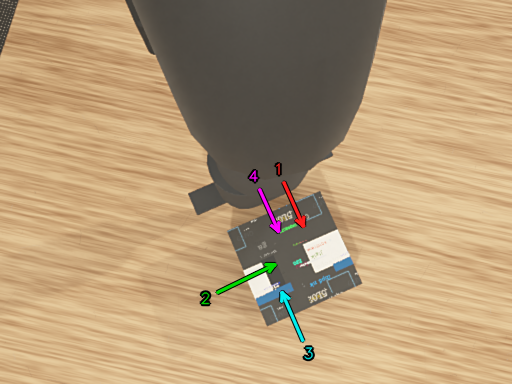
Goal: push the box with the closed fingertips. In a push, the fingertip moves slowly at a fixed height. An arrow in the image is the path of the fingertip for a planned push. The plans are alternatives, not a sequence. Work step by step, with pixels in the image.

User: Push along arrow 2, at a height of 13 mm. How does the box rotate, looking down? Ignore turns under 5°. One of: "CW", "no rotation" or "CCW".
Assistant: Center of mass: (291, 257)
Path: (217, 292) to (274, 264)
The line of the push goes through the center of mass.
That leaves almost no lever to turn it.
Answer: no rotation

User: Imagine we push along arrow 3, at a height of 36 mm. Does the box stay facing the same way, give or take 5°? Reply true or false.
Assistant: Center of mass: (291, 257)
Path: (302, 340) to (282, 292)
Looking along the push, its line passes 18 mm left of the center of mass.
Pushing on the left turns it clockwise.
Answer: false
